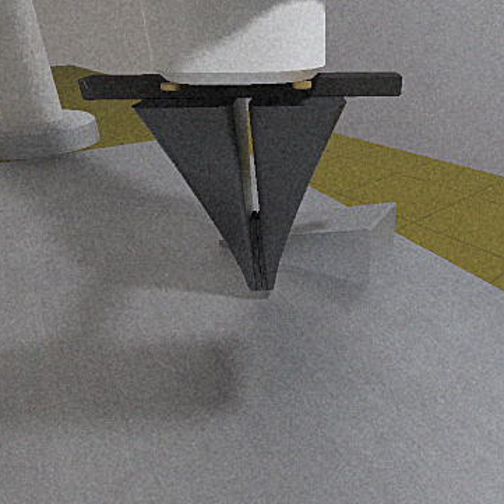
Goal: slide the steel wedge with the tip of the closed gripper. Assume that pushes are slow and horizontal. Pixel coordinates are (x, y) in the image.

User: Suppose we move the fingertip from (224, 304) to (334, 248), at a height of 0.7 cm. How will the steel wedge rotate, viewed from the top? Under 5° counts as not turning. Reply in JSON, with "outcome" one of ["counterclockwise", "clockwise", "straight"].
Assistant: {"outcome": "counterclockwise"}
